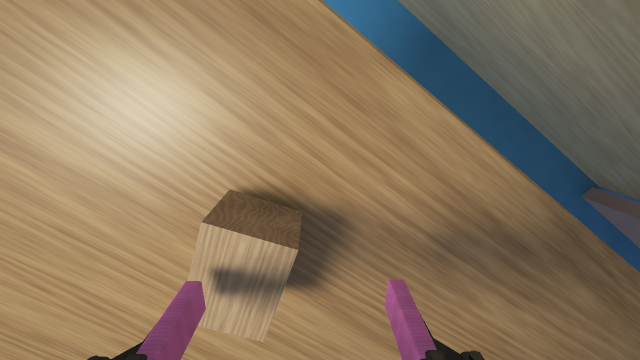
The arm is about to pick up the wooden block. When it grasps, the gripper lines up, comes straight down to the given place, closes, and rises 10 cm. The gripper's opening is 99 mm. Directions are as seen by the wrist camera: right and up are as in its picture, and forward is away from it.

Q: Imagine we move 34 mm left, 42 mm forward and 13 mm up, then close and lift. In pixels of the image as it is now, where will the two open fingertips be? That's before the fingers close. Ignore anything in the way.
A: [180, 251] and [322, 250]

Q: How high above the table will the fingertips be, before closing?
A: 19 mm

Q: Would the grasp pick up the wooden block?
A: Yes
